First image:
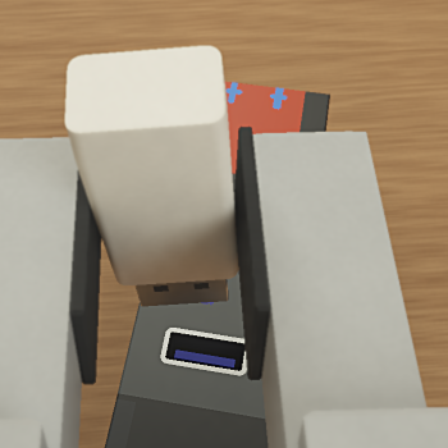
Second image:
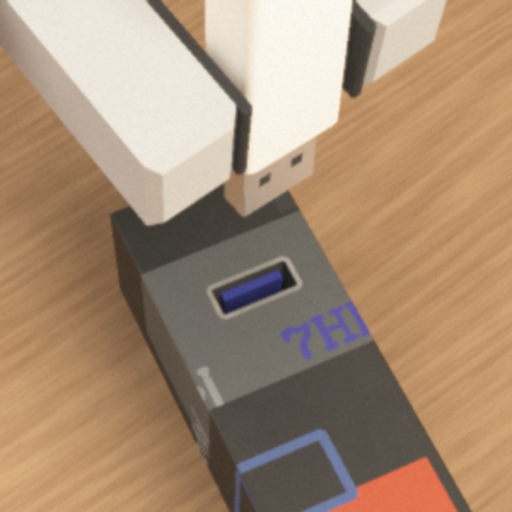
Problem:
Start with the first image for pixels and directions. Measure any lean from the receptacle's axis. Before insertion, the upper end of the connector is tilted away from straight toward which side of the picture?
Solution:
Left
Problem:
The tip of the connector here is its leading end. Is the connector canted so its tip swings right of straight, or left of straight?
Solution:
Right
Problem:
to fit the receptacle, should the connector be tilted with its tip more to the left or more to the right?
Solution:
left
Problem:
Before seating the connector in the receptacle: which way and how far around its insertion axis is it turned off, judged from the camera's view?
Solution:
counterclockwise 12.4°
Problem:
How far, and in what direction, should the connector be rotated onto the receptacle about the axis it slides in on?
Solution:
12.4 degrees clockwise
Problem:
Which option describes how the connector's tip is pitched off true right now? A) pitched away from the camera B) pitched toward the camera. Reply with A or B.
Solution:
A
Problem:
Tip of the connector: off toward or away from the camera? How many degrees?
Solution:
Away, 3.7°
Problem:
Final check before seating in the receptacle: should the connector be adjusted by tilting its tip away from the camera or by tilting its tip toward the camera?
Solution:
It should be adjusted by tilting its tip 3.7° toward the camera.
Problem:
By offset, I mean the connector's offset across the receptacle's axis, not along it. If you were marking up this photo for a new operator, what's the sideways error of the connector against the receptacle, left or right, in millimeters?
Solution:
Left, 2.7 mm
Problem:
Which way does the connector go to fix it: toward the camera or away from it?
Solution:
Away from the camera, 1.4 mm.
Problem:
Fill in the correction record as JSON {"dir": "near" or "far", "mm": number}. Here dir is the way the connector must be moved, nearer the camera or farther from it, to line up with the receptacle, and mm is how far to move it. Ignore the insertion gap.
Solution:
{"dir": "far", "mm": 1.4}
